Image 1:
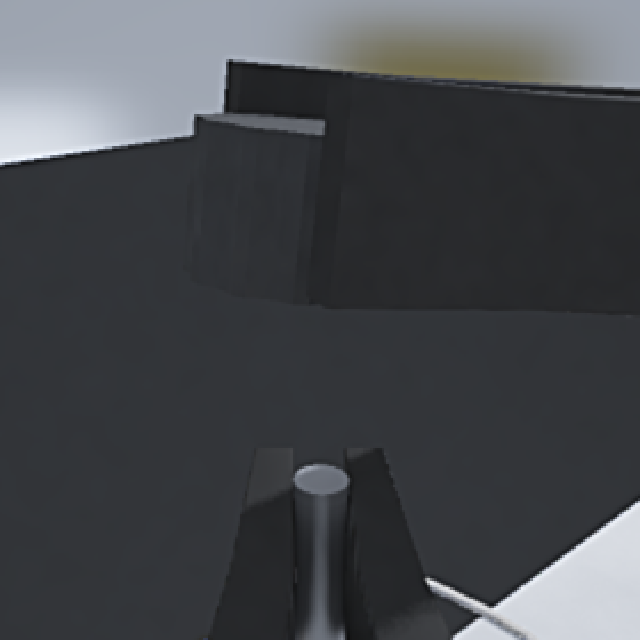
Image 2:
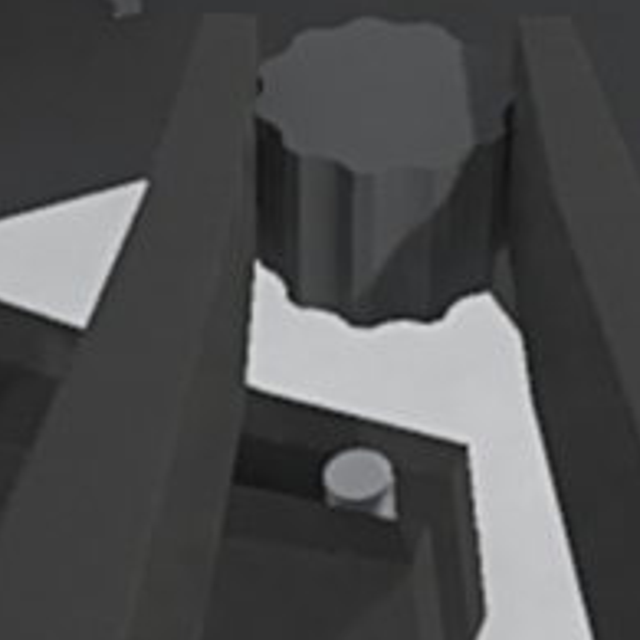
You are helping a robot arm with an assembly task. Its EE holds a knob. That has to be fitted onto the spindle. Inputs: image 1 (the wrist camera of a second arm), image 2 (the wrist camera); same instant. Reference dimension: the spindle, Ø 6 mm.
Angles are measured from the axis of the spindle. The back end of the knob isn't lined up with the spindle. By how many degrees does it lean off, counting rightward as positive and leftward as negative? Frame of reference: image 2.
+5°
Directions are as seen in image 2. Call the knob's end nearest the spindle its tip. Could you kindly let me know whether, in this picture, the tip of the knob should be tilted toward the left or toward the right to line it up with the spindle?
The tip should be tilted toward the right.
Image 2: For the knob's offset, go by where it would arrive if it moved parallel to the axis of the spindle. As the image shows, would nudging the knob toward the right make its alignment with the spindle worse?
Yes
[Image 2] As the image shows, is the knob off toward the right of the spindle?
Yes
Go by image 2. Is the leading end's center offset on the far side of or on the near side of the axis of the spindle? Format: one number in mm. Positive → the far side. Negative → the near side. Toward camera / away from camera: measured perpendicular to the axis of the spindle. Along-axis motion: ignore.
2.3
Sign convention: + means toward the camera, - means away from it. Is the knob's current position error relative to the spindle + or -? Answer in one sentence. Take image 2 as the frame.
The error is -.
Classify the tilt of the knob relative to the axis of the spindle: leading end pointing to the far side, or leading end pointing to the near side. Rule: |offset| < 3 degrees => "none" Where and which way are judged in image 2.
far side
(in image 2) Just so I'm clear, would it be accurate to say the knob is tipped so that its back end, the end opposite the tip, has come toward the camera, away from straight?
Yes
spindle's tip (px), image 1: (321, 479)
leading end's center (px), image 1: (287, 278)
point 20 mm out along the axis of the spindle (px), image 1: (324, 311)
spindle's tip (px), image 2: (358, 473)
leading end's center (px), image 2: (379, 238)
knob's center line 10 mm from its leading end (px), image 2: (382, 146)
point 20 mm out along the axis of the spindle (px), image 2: (340, 284)
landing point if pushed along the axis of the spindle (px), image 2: (397, 451)
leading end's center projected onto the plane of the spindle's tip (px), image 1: (287, 467)
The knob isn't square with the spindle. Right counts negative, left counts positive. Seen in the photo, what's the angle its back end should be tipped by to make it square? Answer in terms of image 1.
5°
